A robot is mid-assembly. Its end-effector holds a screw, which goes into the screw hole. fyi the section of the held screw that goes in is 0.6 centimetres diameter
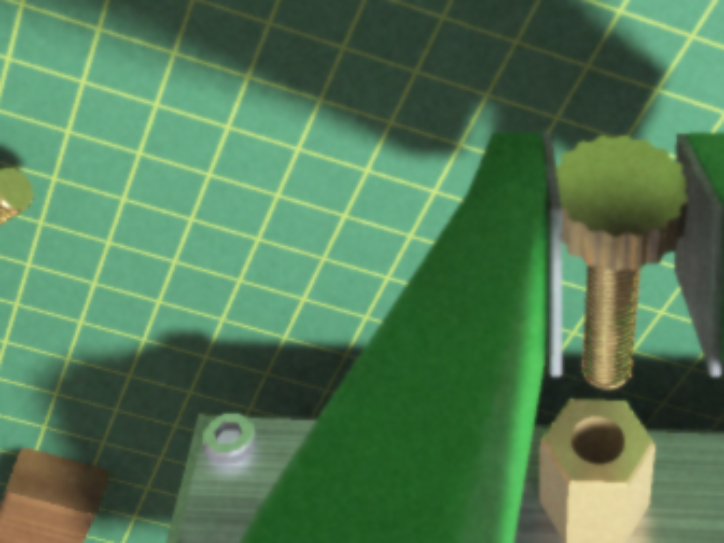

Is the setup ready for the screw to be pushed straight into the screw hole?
Not yet. Shift the screw 0.5 mm left and 3.1 mm toward the camera. Then push it straight in.
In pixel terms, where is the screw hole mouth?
[597, 440]
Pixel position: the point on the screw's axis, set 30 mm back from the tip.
[619, 192]
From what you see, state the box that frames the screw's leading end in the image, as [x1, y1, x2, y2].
[582, 348, 631, 389]
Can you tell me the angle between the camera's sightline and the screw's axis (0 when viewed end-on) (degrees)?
36°
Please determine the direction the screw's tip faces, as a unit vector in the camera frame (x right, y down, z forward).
[0.00, 0.79, 0.61]
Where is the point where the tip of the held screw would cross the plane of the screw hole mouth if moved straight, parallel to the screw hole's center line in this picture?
[603, 418]
